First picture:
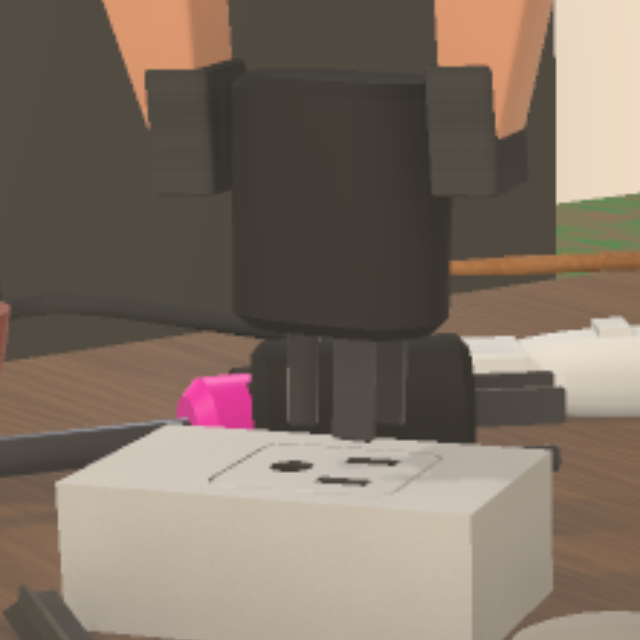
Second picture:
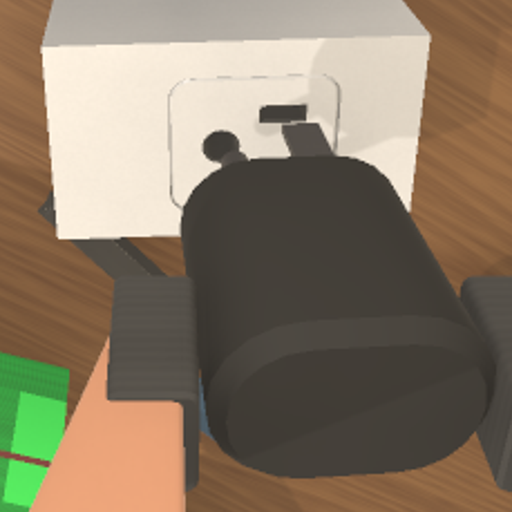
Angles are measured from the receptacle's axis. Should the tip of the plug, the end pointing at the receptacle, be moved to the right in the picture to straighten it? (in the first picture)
Yes
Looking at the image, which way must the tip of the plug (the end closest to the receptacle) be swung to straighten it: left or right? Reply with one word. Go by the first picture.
right
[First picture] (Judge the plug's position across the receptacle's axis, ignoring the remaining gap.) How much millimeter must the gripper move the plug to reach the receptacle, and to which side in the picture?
1.9 mm to the left
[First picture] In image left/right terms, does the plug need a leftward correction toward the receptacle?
Yes
